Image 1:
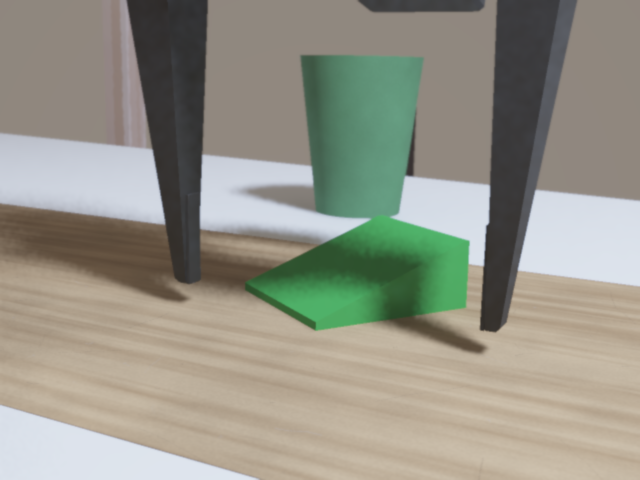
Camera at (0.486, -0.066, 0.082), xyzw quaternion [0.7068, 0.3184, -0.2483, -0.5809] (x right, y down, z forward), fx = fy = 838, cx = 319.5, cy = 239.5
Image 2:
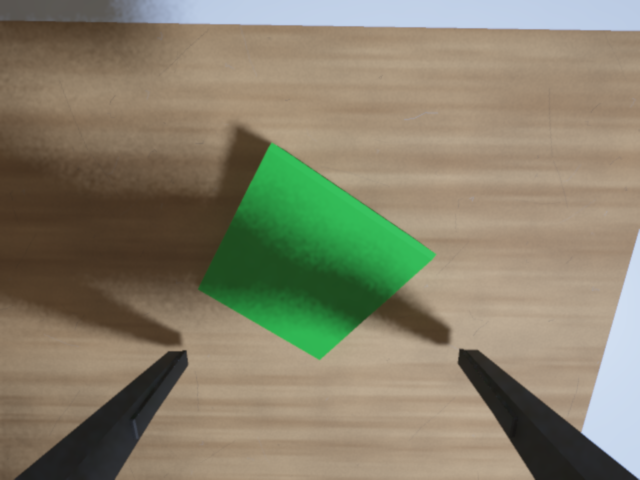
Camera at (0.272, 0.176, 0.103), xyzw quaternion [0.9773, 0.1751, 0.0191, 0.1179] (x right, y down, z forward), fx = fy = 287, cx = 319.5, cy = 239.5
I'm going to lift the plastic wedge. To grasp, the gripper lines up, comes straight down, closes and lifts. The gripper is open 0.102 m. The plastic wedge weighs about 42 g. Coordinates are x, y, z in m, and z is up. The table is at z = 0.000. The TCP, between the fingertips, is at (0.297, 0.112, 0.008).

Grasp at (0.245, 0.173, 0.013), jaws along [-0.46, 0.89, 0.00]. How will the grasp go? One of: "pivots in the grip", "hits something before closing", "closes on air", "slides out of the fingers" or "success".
slides out of the fingers
